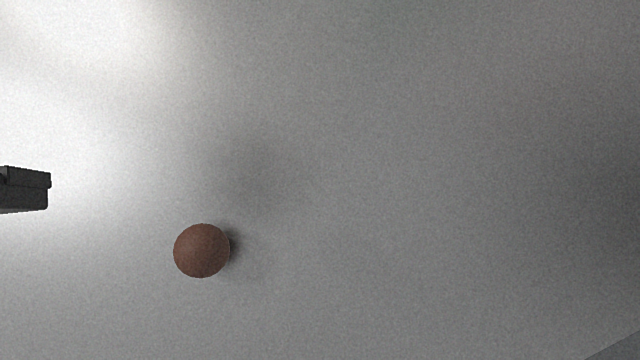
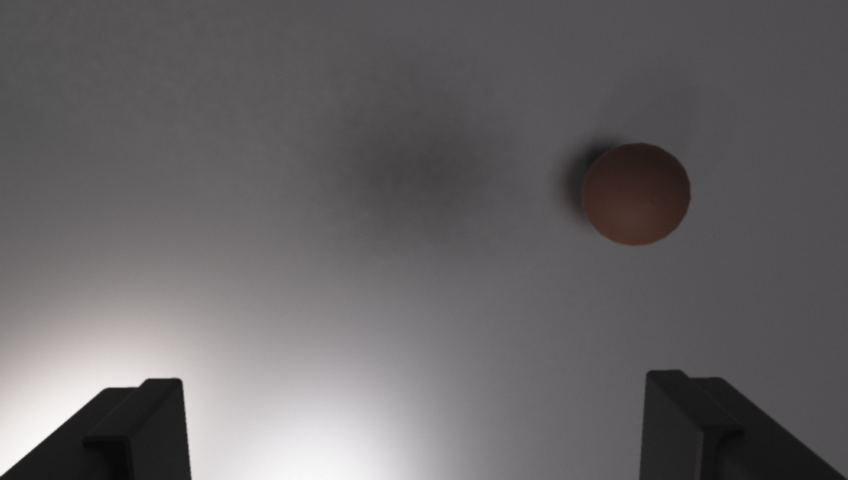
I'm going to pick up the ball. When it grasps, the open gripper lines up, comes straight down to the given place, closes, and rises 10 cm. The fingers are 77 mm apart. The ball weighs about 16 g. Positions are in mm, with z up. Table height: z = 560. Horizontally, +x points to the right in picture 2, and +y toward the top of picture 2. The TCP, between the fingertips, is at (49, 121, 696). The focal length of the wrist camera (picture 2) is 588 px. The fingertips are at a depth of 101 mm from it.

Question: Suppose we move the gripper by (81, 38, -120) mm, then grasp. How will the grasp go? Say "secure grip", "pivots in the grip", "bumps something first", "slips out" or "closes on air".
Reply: secure grip

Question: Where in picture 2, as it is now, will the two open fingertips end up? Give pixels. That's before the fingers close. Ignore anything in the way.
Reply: (531, 171) and (743, 169)
